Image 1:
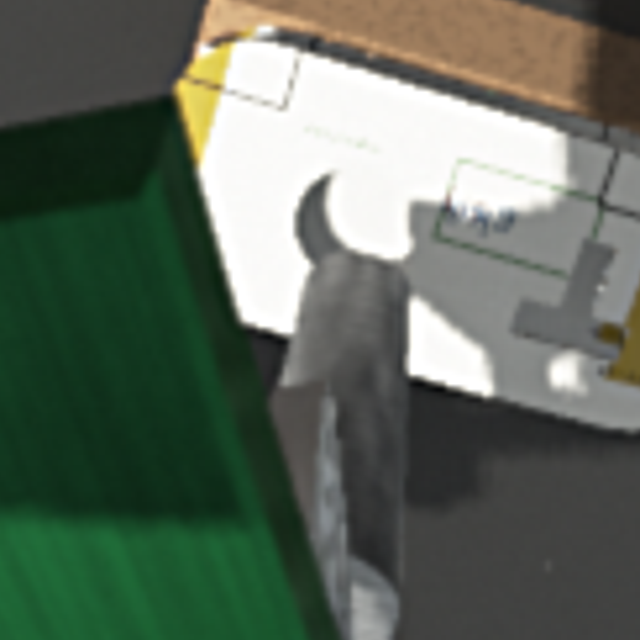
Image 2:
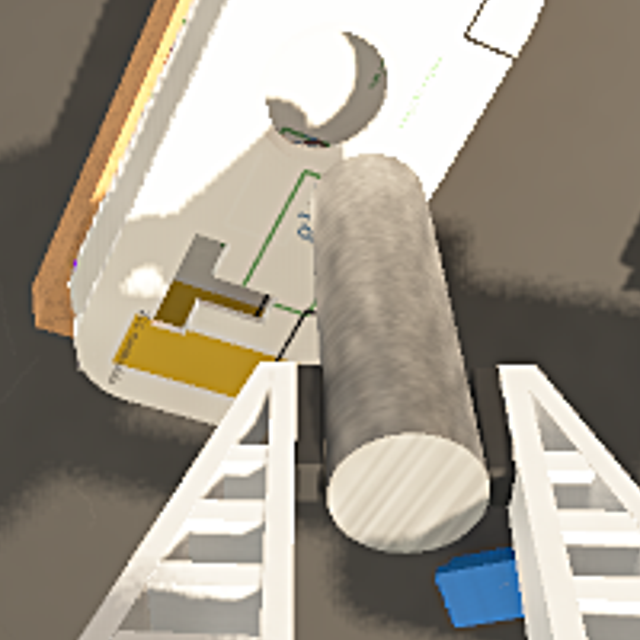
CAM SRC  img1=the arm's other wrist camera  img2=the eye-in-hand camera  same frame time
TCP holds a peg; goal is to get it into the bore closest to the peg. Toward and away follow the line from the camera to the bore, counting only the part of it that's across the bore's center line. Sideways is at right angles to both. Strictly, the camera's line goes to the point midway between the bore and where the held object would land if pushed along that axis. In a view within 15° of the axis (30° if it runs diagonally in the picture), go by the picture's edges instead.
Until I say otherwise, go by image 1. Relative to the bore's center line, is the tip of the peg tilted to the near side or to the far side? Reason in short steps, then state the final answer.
If it were straight, the peg would be seen about 21° from end-on
It's seen about 31° from end-on
Its rear end leans 31 - 21 = 10° to the far side, so its tip points to the near side
=> Near side
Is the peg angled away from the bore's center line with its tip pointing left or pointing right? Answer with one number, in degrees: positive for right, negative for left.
-6
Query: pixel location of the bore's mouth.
[352, 228]
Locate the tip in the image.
[355, 299]
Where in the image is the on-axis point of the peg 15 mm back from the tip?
[347, 370]
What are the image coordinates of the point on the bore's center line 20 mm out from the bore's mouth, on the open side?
[334, 274]
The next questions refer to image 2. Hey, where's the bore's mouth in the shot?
[329, 94]
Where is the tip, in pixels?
[368, 204]
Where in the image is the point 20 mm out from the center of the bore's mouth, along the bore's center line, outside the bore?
[368, 158]
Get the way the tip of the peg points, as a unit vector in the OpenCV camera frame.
[0.08, -0.60, 0.80]
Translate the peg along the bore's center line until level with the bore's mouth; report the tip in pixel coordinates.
[317, 116]
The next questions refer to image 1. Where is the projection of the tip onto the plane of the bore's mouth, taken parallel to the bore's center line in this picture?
[375, 235]
